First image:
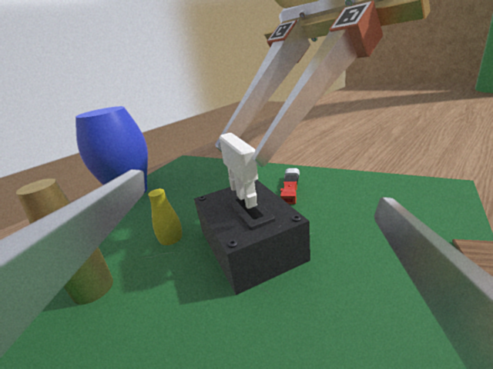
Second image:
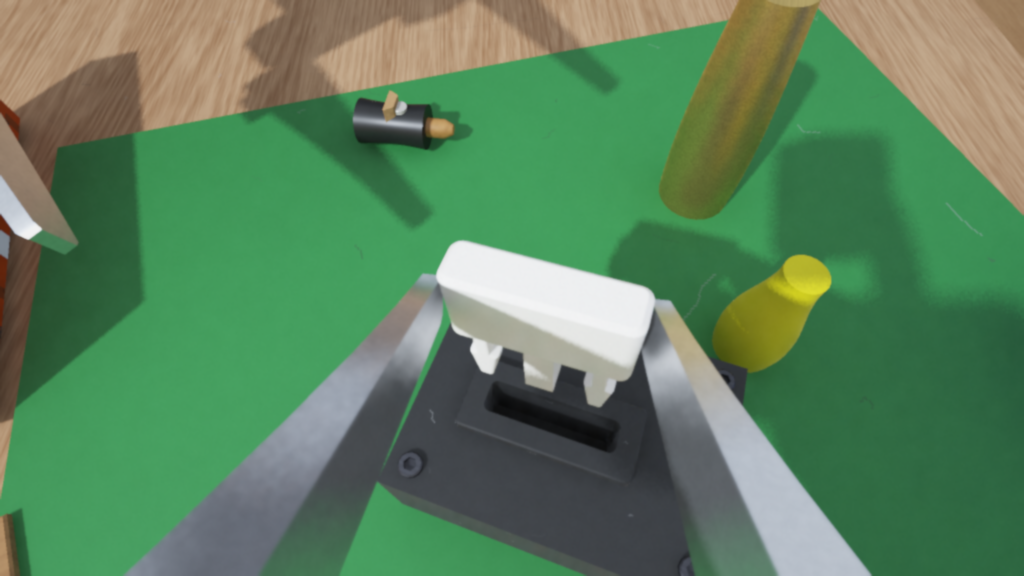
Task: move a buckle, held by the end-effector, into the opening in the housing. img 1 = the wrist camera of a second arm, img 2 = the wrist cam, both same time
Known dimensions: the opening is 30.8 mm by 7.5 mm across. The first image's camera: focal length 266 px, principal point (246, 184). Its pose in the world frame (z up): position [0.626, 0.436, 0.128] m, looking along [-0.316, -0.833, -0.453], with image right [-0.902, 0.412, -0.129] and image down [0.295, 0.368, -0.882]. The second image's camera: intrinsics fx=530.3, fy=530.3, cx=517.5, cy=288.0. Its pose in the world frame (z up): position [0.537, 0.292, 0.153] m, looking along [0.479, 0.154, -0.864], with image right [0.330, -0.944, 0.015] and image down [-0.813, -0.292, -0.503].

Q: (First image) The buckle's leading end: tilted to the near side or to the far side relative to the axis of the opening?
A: Far side
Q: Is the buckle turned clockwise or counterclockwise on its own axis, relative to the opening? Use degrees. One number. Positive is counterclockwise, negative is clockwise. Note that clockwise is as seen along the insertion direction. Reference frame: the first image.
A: 0
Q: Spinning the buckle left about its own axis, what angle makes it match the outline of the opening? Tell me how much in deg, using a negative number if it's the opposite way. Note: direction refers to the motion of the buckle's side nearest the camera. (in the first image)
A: 0
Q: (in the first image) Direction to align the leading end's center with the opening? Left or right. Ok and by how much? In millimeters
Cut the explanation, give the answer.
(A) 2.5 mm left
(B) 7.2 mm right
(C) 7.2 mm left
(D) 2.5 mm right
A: D
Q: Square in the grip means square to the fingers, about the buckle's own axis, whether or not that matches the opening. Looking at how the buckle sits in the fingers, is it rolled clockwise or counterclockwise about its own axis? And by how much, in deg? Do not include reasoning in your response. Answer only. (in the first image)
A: Clockwise, 13°
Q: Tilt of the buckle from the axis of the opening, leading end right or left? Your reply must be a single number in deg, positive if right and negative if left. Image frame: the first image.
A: -1
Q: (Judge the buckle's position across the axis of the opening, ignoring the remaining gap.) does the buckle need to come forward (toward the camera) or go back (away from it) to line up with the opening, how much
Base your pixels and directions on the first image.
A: back, 5.1 mm
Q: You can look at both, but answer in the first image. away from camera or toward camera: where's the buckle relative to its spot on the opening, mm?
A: toward camera, 5.1 mm
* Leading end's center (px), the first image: (243, 196)
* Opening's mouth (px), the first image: (248, 207)
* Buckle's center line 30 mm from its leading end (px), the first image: (237, 153)
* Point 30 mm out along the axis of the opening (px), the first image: (242, 165)
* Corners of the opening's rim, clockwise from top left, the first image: (234, 199), (244, 196), (264, 216), (253, 220)
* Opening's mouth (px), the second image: (551, 415)
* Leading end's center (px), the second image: (543, 375)
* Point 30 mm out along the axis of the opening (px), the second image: (563, 365)
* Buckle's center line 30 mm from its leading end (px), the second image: (543, 305)
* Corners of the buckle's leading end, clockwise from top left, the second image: (489, 346), (608, 381), (600, 407), (480, 370)
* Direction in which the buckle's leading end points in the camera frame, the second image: [0.04, 0.52, 0.85]
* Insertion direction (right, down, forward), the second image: [-0.01, 0.50, 0.86]
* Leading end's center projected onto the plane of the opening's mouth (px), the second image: (540, 393)
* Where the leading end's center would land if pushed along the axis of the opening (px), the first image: (245, 211)
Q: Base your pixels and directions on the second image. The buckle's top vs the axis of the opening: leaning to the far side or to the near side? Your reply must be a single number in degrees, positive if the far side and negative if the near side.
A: 1
